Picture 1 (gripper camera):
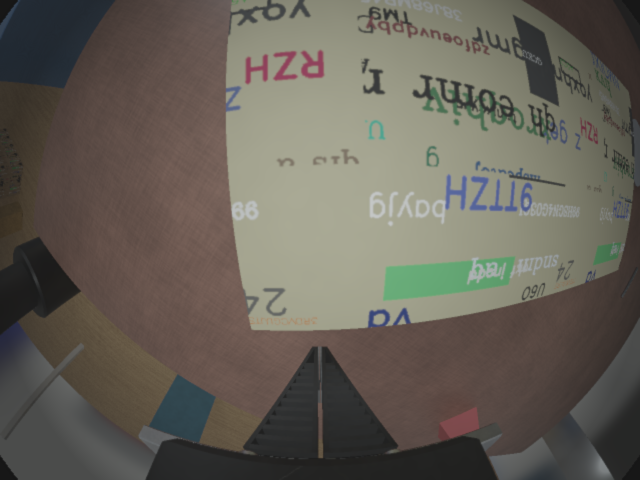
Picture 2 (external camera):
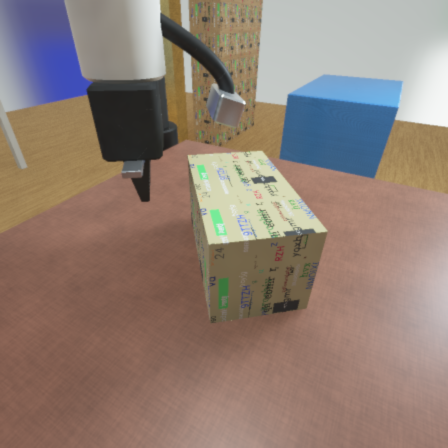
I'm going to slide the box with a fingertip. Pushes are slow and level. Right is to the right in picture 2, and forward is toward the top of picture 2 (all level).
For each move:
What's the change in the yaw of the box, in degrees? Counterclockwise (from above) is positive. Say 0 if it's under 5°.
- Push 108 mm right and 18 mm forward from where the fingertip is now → -39
